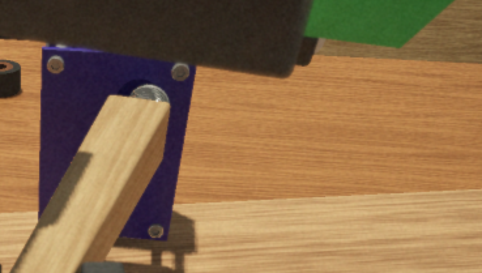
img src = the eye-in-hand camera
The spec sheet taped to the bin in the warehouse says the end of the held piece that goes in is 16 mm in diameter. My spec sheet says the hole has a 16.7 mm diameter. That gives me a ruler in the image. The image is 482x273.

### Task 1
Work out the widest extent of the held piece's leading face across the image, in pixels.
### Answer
39 px

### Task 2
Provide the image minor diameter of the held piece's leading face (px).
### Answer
38 px

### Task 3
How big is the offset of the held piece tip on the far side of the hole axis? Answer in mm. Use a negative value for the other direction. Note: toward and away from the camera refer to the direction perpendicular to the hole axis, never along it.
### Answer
0.5

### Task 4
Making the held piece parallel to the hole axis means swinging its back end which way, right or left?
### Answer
right

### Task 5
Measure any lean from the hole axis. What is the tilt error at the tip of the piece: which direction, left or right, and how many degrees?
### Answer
Right, 11°

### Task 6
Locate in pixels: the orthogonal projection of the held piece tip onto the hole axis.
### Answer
(138, 104)

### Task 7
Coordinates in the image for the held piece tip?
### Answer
(148, 105)

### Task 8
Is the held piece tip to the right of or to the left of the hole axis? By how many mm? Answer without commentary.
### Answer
right, 3.9 mm

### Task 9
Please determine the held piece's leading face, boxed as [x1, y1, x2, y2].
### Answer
[129, 85, 168, 124]

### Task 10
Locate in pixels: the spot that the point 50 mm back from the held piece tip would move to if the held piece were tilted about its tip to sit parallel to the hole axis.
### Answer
(146, 166)

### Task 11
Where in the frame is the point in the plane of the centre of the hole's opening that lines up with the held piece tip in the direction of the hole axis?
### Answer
(148, 102)

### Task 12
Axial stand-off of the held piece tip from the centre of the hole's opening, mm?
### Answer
2.7 mm

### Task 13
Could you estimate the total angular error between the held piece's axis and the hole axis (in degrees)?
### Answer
11°
